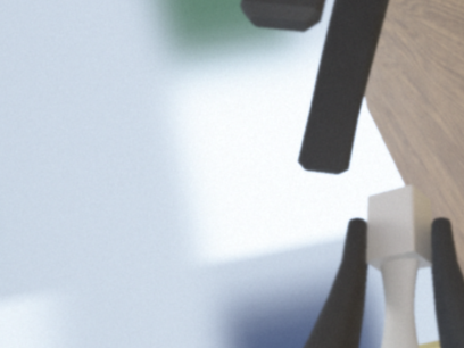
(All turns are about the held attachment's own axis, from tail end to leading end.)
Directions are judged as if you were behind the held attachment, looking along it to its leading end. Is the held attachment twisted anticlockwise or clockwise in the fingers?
anticlockwise
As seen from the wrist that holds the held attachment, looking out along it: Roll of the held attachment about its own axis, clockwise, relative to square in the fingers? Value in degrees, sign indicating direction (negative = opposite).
-29
